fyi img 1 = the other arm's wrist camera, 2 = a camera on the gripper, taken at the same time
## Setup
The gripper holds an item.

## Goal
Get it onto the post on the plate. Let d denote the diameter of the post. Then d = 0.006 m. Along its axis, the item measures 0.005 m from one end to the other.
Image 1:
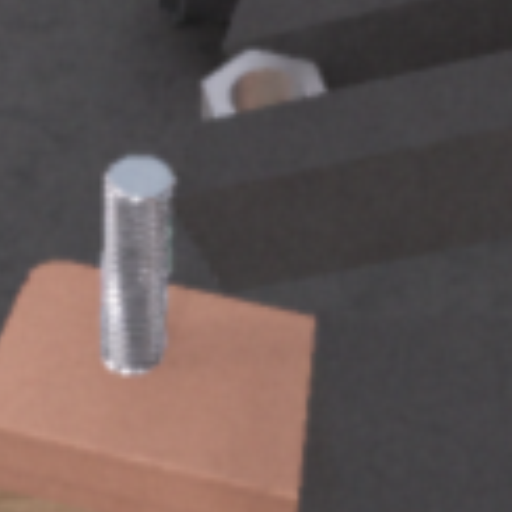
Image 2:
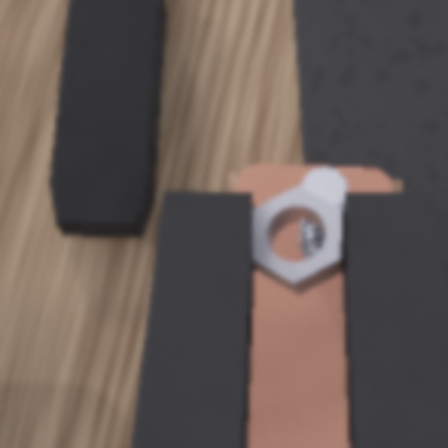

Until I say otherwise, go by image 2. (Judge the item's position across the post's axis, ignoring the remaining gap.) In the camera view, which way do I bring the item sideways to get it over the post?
To the right
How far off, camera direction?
11.1 mm too close to the camera.
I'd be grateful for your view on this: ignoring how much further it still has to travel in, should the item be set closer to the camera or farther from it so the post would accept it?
farther
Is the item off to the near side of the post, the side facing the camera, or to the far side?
near
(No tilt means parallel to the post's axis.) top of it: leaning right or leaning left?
left
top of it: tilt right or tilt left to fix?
right
